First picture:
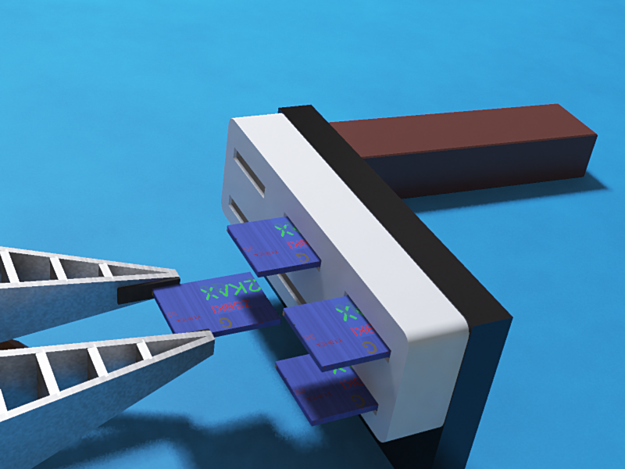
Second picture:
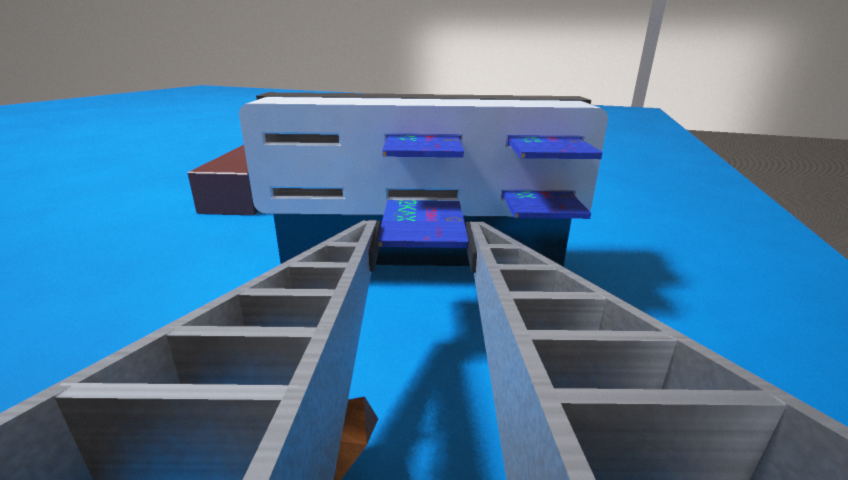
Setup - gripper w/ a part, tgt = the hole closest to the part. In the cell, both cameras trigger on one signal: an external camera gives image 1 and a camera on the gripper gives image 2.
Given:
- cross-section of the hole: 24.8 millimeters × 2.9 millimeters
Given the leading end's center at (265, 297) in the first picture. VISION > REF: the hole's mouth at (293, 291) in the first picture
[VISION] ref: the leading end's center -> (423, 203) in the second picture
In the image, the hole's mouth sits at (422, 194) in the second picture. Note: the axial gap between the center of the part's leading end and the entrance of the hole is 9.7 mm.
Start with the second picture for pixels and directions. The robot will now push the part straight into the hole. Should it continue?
Yes. It's lined up and straight, so slide it straight in.
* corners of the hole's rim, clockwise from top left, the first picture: (277, 264), (311, 312), (310, 319), (276, 272)
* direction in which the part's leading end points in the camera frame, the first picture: [0.89, -0.14, 0.43]
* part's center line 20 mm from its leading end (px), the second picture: (423, 226)
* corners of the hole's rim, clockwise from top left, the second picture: (387, 189), (457, 190), (457, 198), (387, 197)
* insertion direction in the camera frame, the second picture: [0.00, -0.42, 0.91]
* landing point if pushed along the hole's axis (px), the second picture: (423, 194)
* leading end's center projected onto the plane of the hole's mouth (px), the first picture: (293, 291)
